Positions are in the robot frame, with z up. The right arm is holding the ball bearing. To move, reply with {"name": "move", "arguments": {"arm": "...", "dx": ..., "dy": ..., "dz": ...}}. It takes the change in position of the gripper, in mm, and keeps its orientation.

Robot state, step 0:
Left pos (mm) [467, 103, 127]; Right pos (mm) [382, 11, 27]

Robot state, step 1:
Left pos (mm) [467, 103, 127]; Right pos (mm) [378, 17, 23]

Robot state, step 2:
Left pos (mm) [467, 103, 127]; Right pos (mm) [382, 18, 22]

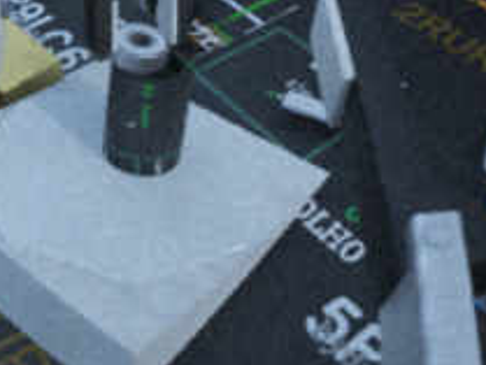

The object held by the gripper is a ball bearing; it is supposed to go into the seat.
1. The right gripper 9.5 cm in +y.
{"name": "move", "arguments": {"arm": "right", "dx": 0, "dy": 95, "dz": 0}}

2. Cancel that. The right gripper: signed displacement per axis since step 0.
[0, 7, -5]
